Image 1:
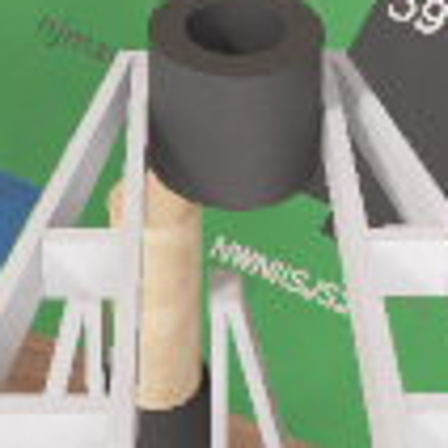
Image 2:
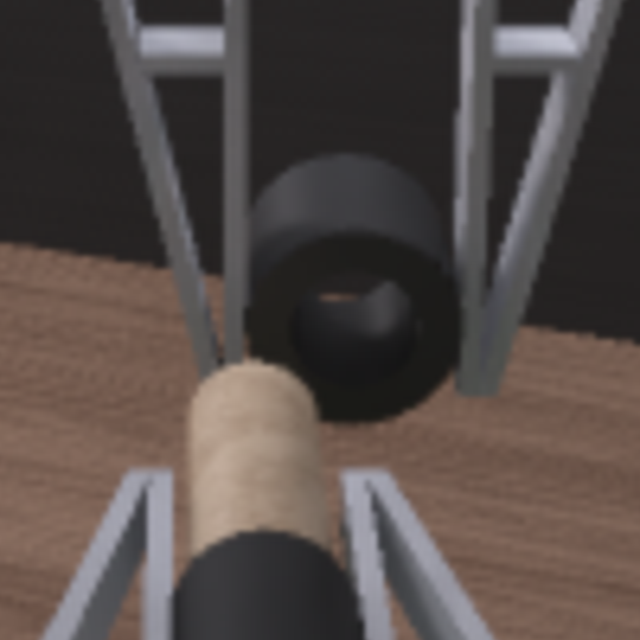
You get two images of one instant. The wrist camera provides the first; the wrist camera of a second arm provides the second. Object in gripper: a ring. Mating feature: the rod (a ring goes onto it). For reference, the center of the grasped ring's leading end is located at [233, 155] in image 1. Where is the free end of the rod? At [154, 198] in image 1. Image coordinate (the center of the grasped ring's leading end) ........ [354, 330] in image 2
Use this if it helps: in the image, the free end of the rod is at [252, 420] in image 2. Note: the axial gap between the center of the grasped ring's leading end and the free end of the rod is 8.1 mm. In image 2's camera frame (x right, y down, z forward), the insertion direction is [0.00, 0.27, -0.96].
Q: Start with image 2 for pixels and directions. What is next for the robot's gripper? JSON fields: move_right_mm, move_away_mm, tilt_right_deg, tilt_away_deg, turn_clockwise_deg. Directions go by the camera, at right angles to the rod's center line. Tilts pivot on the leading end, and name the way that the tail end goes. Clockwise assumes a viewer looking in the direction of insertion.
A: {"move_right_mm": -8.9, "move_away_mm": 2.5, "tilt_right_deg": -1, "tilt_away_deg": 1, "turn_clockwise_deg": 0}
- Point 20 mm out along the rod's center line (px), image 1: [151, 37]
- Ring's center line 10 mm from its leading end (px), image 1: [234, 72]
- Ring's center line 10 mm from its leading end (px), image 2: [346, 274]
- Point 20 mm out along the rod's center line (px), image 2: [245, 303]
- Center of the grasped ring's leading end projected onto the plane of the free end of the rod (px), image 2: [362, 379]
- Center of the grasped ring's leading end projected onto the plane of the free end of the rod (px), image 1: [233, 220]
